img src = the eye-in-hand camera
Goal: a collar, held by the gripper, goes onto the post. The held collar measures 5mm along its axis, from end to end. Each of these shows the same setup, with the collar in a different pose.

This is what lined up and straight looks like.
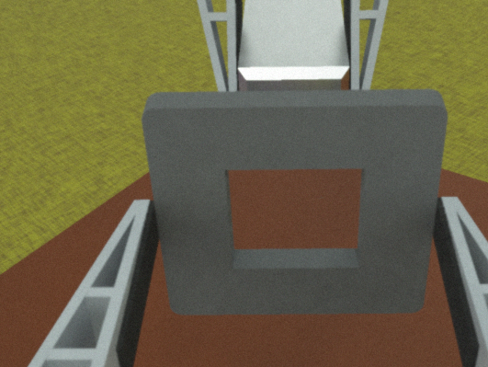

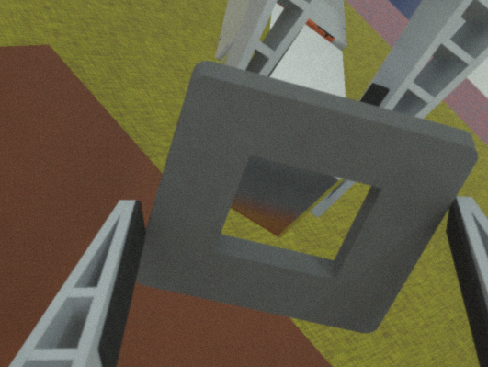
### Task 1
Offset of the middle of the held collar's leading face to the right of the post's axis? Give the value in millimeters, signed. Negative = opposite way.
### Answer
+5.0
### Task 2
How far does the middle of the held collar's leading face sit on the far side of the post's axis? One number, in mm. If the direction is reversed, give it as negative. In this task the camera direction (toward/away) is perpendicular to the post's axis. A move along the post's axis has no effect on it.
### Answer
-6.7
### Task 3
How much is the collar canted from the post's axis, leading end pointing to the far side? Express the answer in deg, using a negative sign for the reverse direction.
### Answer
-1.2
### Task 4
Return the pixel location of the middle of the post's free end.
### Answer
(270, 184)
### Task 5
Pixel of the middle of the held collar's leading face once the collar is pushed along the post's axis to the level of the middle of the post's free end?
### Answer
(296, 160)
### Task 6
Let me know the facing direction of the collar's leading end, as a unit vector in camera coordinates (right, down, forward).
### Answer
[0.00, -0.55, 0.83]

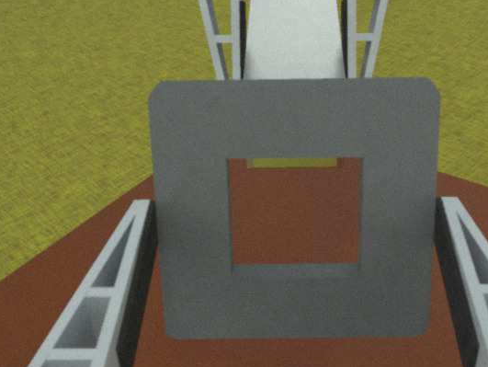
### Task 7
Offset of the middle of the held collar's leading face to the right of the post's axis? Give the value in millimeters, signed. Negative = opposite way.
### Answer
-0.1
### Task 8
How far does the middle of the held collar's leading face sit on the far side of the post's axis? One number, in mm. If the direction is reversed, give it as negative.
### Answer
-8.7
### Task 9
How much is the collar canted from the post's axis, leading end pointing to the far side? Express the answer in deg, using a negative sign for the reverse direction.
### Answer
+15.8
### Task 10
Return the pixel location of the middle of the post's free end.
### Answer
(294, 133)
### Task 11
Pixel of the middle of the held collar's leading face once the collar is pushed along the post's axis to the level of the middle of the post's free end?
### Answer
(294, 103)
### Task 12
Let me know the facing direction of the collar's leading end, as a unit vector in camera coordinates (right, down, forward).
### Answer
[0.00, -0.31, 0.95]

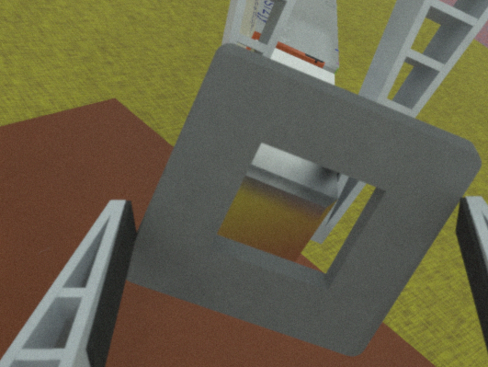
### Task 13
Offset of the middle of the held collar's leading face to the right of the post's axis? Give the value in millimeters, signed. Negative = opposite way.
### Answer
+6.0
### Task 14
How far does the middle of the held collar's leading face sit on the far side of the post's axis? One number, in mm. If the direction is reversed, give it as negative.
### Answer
-17.6
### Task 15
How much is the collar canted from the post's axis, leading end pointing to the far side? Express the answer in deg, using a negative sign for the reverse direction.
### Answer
+8.0
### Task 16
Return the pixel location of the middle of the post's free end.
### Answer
(264, 222)
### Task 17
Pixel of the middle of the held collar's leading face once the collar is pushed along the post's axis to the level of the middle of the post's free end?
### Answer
(297, 160)
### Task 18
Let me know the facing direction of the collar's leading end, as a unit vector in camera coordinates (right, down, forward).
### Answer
[-0.01, -0.42, 0.91]

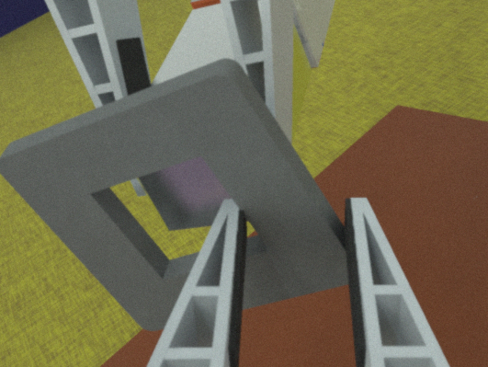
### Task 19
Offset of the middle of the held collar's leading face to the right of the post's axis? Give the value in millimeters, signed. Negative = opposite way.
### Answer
-0.1
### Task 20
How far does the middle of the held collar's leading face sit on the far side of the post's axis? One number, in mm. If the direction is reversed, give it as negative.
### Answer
-0.2
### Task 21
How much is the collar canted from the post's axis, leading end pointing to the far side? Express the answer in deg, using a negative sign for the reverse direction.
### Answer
+1.7
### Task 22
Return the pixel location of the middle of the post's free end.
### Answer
(193, 189)
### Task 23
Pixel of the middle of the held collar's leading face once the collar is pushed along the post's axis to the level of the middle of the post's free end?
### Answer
(193, 188)
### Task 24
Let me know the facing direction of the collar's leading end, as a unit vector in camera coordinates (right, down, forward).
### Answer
[0.14, -0.58, 0.80]

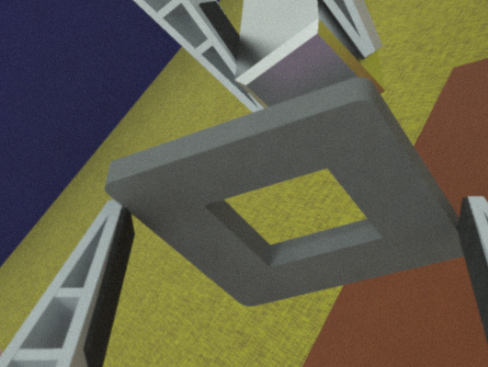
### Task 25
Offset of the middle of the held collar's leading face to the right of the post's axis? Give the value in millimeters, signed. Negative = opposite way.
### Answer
-3.6
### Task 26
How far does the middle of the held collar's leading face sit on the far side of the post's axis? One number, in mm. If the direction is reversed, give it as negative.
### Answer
+4.2
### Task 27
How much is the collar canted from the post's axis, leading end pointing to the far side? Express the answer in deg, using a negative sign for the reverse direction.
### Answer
-14.0
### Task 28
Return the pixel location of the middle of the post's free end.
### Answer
(310, 89)
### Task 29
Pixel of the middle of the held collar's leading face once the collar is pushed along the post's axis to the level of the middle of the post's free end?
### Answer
(294, 106)
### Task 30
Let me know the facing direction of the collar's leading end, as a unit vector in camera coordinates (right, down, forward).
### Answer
[0.02, -0.74, 0.68]

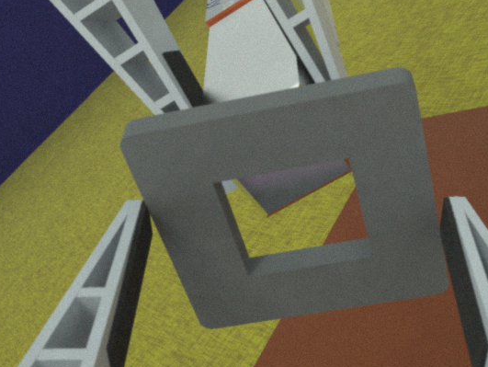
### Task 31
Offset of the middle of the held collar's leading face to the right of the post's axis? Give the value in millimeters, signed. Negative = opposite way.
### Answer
+2.0
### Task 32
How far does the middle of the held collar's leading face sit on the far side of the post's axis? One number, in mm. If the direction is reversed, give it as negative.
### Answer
+3.0
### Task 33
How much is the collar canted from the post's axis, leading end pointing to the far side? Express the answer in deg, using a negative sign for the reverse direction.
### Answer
-2.8
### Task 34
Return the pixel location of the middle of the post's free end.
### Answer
(281, 159)
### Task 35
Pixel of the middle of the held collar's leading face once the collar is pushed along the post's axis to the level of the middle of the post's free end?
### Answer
(292, 170)
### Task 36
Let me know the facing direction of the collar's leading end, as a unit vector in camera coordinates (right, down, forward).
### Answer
[0.00, -0.55, 0.83]

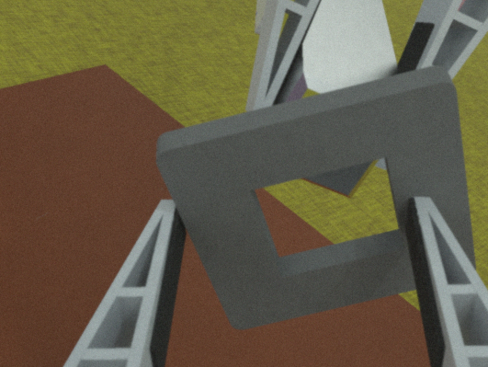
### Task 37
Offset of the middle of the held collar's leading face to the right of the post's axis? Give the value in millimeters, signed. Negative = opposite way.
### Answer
-1.2
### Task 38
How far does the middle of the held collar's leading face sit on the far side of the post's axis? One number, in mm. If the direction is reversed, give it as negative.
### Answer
+3.3
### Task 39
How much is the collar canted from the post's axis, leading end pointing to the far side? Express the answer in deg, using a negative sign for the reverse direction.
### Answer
-3.6
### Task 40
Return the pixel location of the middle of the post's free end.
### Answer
(329, 144)
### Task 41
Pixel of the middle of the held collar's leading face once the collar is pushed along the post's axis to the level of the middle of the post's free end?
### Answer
(324, 157)
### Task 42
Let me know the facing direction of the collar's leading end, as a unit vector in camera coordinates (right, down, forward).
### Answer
[-0.10, -0.59, 0.80]
